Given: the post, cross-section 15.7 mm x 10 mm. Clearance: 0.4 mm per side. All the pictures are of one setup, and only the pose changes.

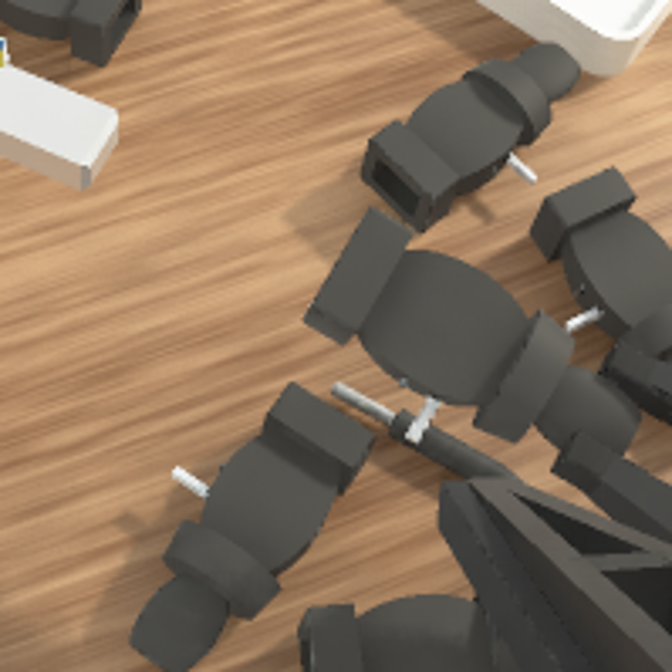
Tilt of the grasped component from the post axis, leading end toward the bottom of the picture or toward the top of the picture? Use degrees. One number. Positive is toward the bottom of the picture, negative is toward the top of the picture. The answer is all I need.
-8

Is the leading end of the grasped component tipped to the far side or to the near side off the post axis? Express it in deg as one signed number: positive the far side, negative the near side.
-5
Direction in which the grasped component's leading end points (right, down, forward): [-0.84, -0.51, 0.17]

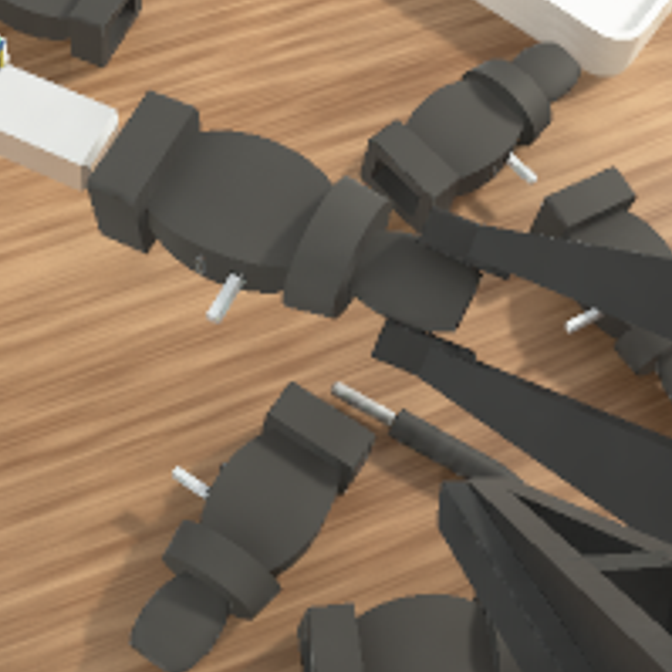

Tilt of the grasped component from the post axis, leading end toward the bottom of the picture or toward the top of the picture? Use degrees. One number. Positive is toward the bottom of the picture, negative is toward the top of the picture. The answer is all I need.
1

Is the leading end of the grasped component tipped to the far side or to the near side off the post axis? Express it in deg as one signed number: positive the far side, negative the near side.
9
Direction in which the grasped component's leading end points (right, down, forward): [-0.84, -0.35, 0.41]

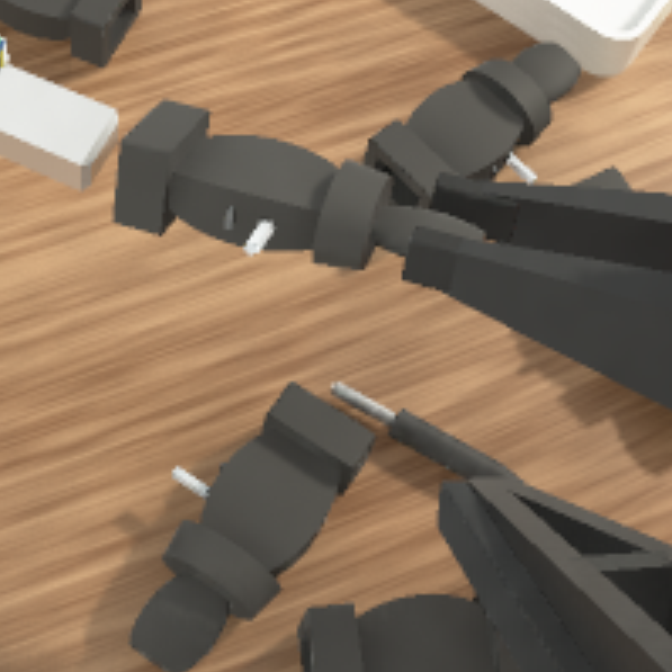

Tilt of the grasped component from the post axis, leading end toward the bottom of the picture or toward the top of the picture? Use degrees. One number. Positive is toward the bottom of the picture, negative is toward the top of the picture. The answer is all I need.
8

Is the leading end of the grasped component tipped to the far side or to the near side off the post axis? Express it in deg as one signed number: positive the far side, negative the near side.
3
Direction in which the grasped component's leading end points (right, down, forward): [-0.91, -0.25, 0.32]
